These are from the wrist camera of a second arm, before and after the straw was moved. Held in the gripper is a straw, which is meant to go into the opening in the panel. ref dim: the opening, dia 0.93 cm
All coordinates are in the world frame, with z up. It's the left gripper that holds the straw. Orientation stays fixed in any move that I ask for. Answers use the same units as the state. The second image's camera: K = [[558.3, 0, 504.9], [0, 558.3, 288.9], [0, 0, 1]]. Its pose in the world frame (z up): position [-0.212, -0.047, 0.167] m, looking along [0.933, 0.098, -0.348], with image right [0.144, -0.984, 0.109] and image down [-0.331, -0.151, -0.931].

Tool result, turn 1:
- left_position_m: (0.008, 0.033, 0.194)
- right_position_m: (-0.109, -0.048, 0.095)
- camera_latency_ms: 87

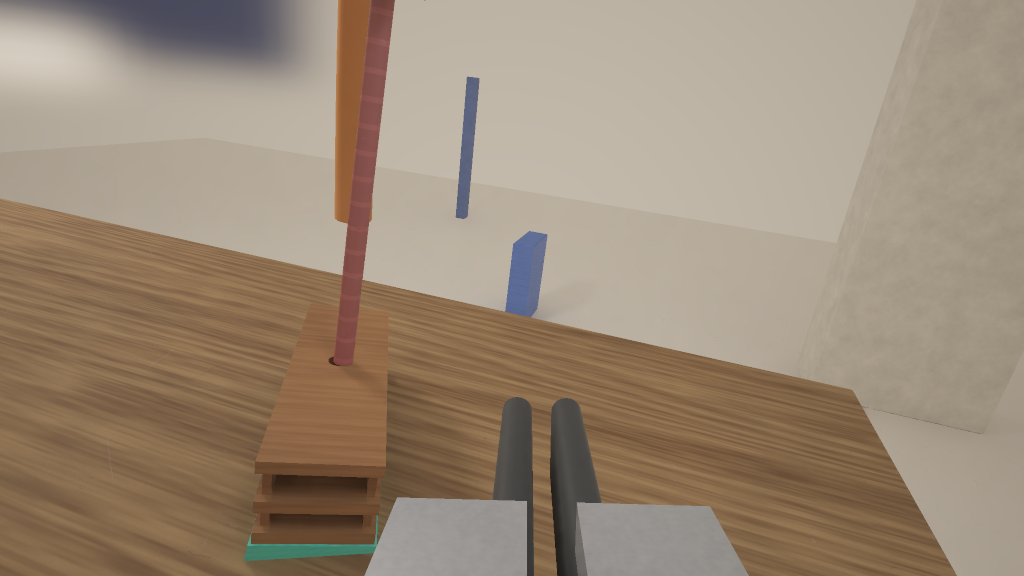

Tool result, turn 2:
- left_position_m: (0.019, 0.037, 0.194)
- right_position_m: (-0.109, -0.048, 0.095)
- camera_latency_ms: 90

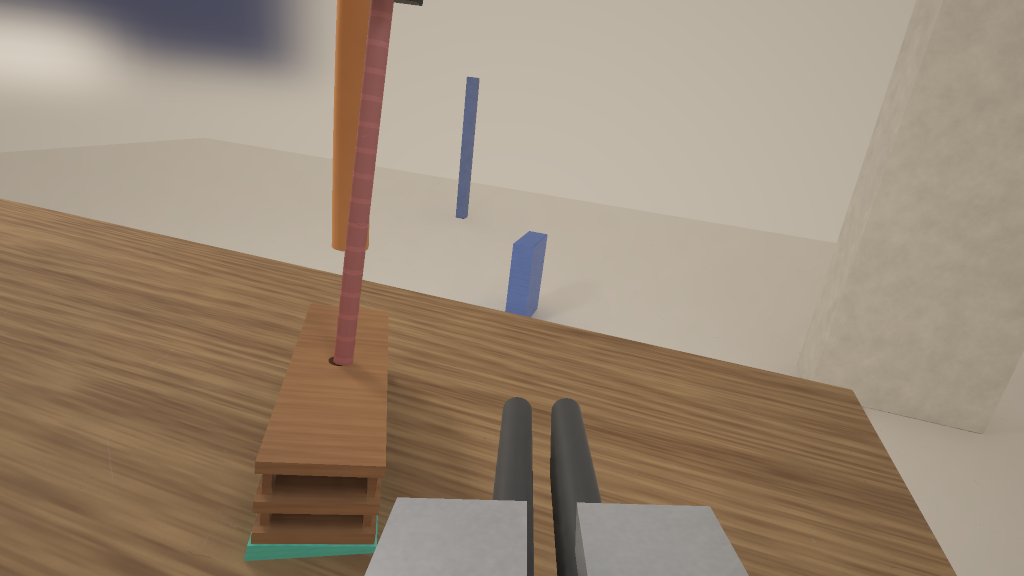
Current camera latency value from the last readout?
90 ms

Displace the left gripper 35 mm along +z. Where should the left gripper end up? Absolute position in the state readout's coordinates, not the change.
(0.019, 0.037, 0.229)
